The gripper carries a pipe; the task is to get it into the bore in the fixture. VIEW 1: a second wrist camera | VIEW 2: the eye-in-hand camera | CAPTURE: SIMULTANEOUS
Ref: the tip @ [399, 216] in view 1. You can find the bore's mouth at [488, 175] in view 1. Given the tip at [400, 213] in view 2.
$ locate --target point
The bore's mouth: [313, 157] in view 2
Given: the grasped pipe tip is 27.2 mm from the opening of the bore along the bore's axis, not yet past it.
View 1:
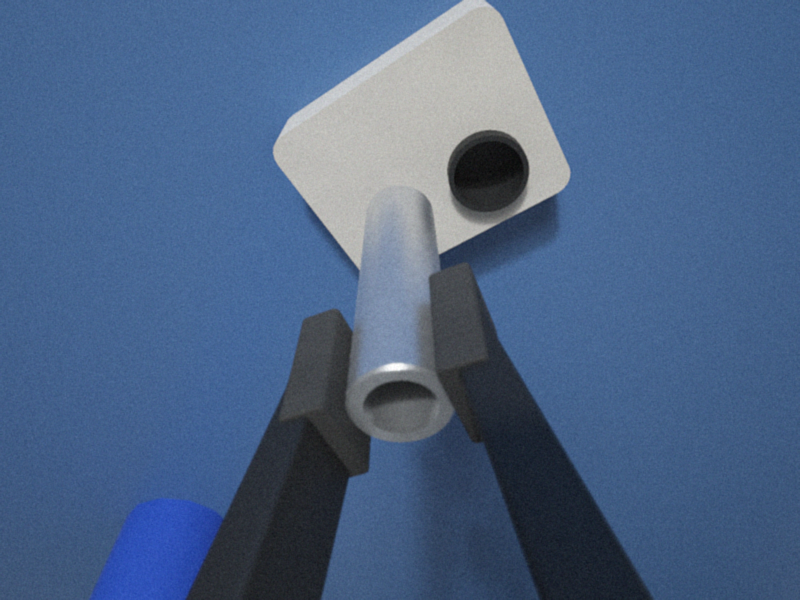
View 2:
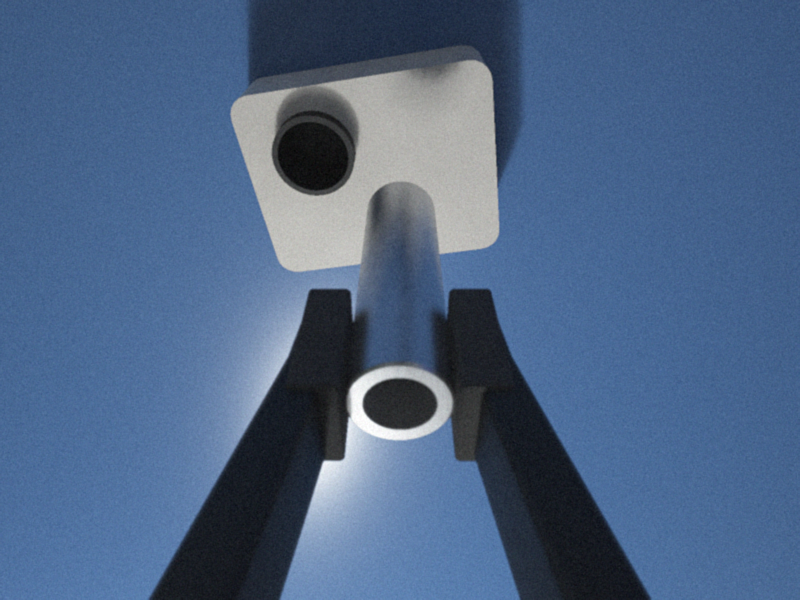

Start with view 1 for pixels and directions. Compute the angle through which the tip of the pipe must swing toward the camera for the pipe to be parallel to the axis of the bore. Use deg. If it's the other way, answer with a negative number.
0
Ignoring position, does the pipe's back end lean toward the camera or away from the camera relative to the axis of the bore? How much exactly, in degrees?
0°
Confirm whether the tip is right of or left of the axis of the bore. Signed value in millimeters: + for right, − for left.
-35
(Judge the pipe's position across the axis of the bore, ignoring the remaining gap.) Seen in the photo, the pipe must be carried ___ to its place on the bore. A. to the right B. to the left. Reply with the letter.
A
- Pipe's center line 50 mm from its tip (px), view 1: [400, 299]
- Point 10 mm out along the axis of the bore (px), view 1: [492, 185]
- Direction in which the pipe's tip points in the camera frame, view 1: [0.00, -0.58, 0.81]
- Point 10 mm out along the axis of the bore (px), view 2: [309, 167]
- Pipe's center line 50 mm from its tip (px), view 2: [400, 296]
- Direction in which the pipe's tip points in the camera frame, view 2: [0.00, -0.59, 0.81]
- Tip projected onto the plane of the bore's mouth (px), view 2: [401, 181]
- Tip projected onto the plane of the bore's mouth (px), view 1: [399, 185]
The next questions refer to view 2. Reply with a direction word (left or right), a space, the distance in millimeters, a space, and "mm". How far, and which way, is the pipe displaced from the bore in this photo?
right 35 mm
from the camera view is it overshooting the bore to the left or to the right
to the right
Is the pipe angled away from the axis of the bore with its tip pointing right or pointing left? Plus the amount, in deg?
0°
